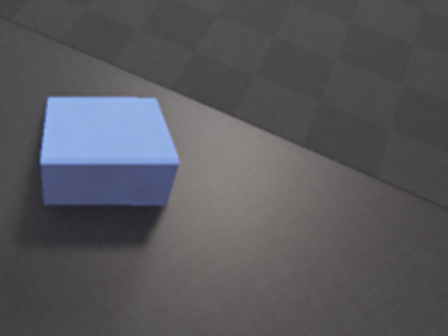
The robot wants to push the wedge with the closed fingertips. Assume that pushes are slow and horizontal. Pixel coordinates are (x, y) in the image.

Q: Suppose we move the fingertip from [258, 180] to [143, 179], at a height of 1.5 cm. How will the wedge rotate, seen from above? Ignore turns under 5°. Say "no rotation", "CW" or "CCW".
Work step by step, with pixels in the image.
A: In the image, it goes mostly left.
The center of mass is at [105, 149]. Projected to the push's height, it's at [106, 138].
The push's line passes below the center of mass.
Pushing left, below the center of mass, turns it clockwise.
Answer: CW
